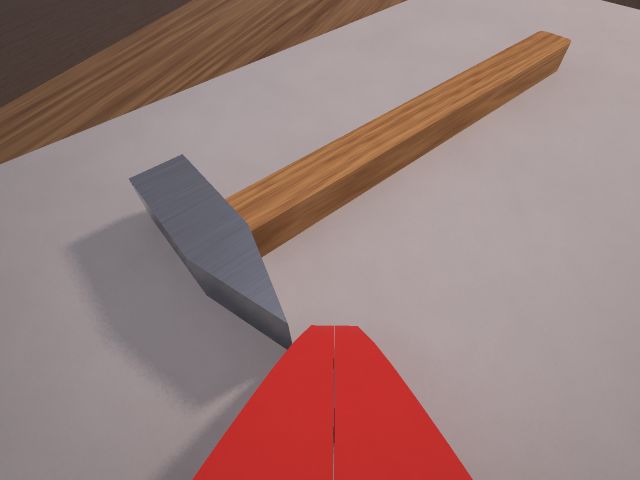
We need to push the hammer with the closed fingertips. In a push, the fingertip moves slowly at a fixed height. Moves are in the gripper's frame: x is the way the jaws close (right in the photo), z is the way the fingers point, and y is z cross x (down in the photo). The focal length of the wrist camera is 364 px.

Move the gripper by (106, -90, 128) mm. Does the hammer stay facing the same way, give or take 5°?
Yes.

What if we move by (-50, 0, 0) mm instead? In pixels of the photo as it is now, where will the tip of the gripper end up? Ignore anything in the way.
(183, 331)
